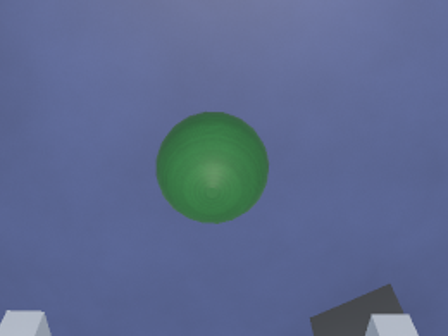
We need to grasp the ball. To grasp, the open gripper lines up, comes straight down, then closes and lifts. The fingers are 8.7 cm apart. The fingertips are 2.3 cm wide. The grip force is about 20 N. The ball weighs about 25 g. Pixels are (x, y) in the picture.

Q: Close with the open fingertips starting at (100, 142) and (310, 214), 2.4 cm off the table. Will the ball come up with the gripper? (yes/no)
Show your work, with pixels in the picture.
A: Way in: clear.
The fingers overlap it by 1.9 cm from their tips.
Width at the pads: 4.1 cm
Once gripped, the pads press on it about 10° from head-on.
Weight: about 25 g
Center of mass: (212, 167), 0.3 cm horizontally from the middle of where it's gripped
The pads can hold that.
Answer: yes
